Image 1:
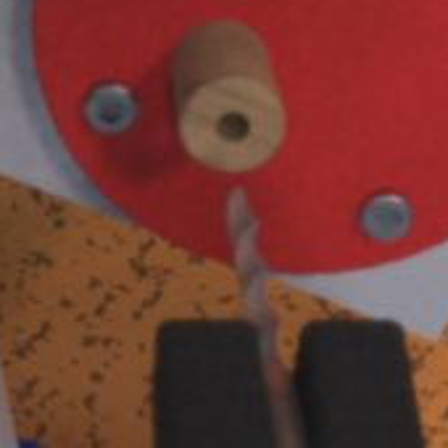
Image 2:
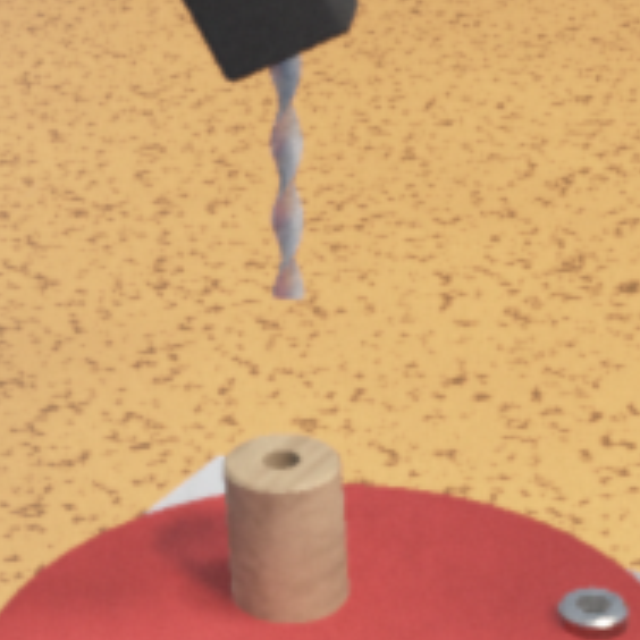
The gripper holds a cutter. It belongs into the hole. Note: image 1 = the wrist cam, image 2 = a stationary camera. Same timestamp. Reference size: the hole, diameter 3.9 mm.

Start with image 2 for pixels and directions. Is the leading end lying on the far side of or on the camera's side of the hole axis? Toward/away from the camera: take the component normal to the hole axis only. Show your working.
Image 2: leading end at (288, 296), hole at (281, 459)
Image 1: leading end at (238, 200), hole at (232, 127)
Let g be the gap along the axis, d the offset away from image 2's camera, and s the offset to the right in image 2
s ≈ 1.7 mm
In image 2 it looks 15.8 mm out along the axis: 0.88 g + 0.48 d = 15.8
In image 1 it looks -0.9 mm across the axis (right is positive): -1.0 d + 0.04 s = -0.9
Solving: g = 17.4 mm, d = 1.0 mm
Answer: Far side
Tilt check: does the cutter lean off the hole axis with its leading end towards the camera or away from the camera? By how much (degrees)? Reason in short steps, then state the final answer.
If it were straight, the cutter would be seen about 65° from end-on
It's seen about 65° from end-on
Its back end leans 65 - 65 = 0°
Answer: 0°
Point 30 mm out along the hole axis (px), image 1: (266, 291)
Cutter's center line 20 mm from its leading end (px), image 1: (261, 319)
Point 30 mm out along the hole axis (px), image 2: (262, 183)
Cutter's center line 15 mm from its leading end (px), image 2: (286, 154)
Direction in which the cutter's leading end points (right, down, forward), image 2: [0.06, 0.95, 0.32]
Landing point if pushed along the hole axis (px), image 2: (298, 454)
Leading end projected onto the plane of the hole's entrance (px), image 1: (222, 114)
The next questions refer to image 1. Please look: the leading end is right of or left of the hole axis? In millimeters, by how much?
0.9 mm left
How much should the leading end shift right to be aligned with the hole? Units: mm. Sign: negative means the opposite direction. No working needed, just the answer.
0.9
